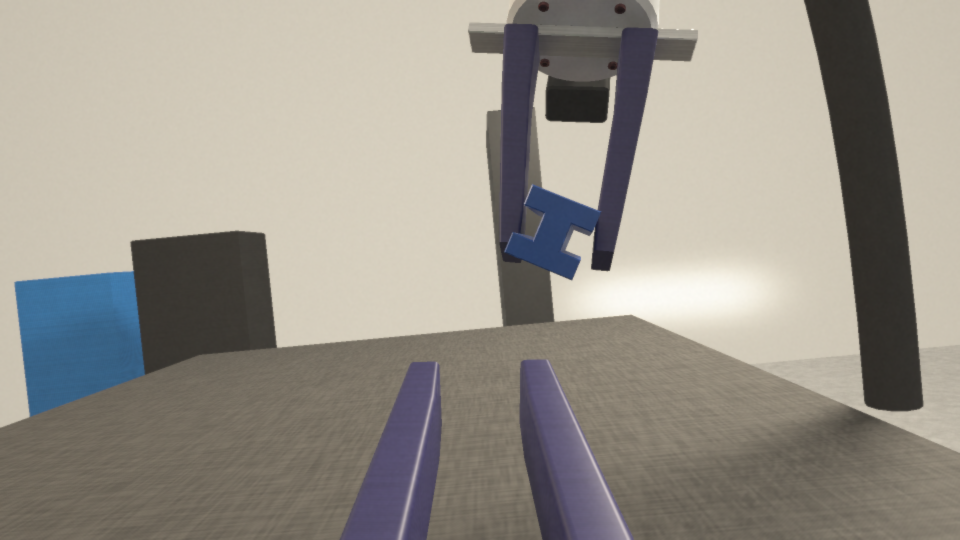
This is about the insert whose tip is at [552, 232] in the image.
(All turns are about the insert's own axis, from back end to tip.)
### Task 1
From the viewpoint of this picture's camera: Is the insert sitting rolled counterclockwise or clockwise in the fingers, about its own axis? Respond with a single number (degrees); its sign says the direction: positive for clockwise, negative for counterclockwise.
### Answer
17
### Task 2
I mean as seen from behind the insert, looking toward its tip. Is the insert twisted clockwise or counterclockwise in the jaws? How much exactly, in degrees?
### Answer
Counterclockwise, 17°
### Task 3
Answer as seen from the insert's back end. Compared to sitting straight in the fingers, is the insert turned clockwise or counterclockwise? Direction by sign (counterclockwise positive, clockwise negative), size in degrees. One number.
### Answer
17
